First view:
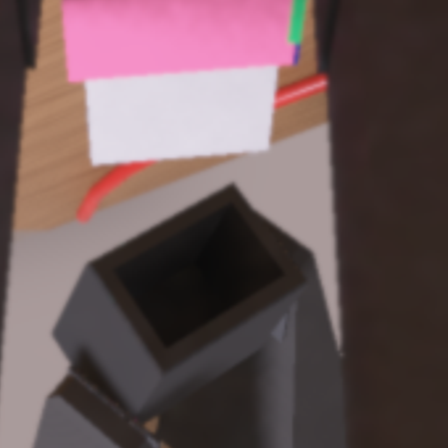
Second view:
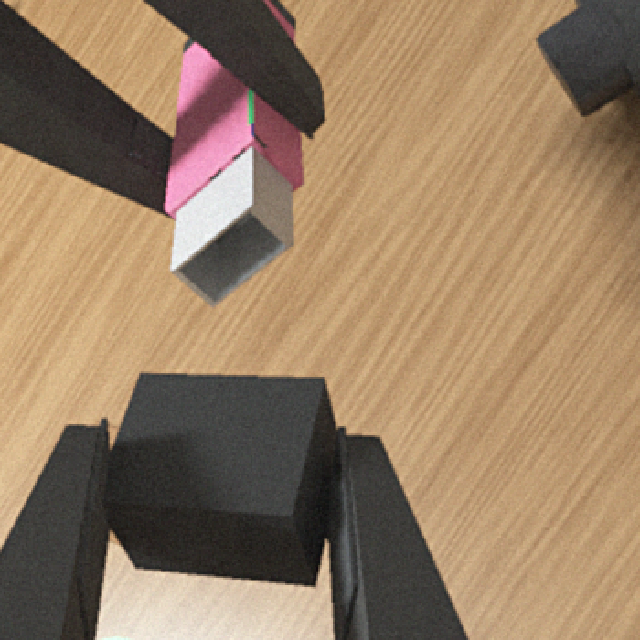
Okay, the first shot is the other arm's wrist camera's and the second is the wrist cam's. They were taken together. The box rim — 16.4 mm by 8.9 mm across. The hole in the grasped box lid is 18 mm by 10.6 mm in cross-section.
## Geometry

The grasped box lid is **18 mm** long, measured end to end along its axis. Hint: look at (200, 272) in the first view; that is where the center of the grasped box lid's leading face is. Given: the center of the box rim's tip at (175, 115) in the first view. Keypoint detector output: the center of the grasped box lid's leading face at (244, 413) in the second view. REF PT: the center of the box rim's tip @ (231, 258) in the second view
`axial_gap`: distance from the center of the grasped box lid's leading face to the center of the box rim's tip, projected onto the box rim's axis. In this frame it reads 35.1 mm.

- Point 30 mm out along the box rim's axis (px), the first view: (173, 254)
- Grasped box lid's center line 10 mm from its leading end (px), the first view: (176, 311)
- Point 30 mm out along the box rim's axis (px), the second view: (226, 398)
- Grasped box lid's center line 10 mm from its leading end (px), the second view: (224, 482)
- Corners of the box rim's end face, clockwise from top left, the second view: (170, 272), (251, 204), (294, 244), (213, 308)
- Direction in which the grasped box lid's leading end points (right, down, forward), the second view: [0.24, -0.83, 0.51]
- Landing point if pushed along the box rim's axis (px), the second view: (247, 245)
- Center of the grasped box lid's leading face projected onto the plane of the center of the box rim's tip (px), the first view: (208, 112)

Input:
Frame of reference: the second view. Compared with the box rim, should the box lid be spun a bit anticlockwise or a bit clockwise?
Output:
anticlockwise

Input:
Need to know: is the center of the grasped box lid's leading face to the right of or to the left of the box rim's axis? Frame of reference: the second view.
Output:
Right

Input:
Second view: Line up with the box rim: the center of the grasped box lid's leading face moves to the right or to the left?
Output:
Left

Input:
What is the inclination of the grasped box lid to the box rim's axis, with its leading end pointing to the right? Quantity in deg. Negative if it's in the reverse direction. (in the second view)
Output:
12

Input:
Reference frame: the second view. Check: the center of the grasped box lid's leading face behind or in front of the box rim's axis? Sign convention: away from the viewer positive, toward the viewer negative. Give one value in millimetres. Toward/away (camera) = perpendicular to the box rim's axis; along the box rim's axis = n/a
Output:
-2

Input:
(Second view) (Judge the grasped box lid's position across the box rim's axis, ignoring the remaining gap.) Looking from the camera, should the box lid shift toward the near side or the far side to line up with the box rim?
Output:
Far side

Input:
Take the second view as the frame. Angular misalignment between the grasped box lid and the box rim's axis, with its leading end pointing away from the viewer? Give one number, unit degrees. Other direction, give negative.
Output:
-10

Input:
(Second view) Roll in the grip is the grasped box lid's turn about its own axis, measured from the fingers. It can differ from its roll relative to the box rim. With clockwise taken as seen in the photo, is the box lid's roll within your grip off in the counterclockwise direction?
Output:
Yes

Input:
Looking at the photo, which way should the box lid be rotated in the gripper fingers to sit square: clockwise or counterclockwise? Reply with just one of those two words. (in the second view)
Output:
clockwise
